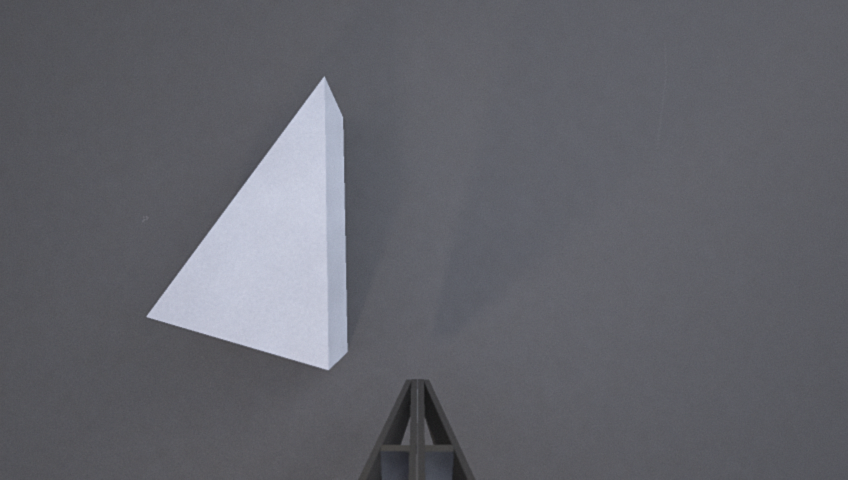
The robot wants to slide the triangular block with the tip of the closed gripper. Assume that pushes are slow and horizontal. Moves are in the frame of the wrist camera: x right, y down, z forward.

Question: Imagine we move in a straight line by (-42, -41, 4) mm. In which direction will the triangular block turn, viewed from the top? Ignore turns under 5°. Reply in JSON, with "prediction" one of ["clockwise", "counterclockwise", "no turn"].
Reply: {"prediction": "clockwise"}

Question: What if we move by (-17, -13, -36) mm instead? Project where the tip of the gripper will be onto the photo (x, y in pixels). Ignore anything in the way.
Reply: (321, 395)
